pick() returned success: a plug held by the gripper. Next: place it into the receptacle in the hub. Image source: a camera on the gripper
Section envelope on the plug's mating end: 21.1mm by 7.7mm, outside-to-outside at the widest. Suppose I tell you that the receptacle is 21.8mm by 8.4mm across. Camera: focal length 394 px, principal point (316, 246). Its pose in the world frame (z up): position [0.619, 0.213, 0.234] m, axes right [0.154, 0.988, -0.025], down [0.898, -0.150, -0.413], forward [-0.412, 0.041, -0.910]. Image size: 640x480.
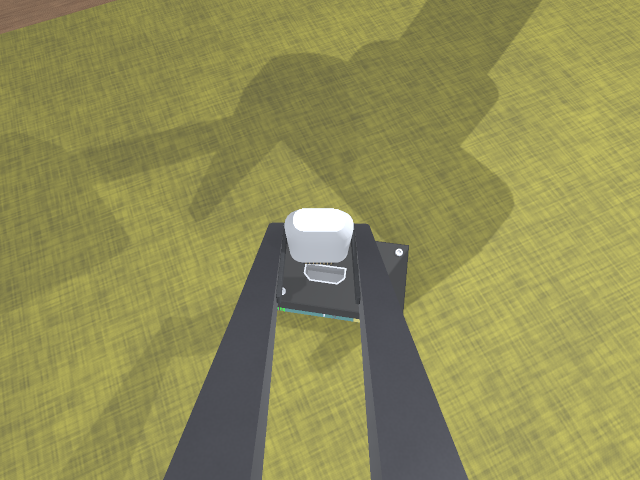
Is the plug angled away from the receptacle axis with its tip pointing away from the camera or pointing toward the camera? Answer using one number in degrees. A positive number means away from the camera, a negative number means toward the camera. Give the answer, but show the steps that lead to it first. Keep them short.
If it were straight, the plug would be seen about 17° from end-on
It's seen about 16° from end-on
Its back end leans 17 - 16 = 1° toward the camera, so its tip points away from the camera
Answer: 1

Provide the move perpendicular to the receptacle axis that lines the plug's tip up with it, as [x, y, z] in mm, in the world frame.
[3.2, 2.1, -0.2]

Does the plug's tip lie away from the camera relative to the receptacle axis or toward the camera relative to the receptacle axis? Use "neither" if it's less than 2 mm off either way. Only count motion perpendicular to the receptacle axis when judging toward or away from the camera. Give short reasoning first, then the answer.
Tip at (318, 257), receptacle at (324, 273)
Gap along the axis ≈ 22.6 mm
Pushed straight in, it lands at (320, 269)
Its miss has a component of 5.2 px away from the camera
Scale that way ≈ 1.71 px/mm
Offset = 5.2 / 1.71 = 3.0 mm
Answer: away

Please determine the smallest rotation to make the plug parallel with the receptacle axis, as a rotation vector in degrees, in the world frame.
[2, -2, 0]

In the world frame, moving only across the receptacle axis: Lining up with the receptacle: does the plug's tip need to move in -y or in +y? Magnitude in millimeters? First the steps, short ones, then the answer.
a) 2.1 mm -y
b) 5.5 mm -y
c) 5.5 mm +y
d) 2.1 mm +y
Move right ≈ 2.3 mm, along [0.07, 1.00, 0.02]
Move away from the camera ≈ -3.0 mm, along [-0.99, 0.07, 0.10]
y: 2.3 × 1.0 + -3.0 × 0.07 = 2.1 mm
Answer: d

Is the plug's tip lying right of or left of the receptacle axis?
left

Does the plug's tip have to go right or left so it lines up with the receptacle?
right

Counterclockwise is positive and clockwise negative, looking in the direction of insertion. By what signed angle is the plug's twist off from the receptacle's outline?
+8°

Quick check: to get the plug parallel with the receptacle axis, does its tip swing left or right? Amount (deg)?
right, 2°

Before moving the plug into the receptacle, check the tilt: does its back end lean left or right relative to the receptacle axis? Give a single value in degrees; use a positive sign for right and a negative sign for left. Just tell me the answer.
2

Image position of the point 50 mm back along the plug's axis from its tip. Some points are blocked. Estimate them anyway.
(319, 221)

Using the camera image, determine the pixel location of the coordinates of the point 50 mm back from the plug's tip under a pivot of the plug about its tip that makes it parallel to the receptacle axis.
(314, 219)
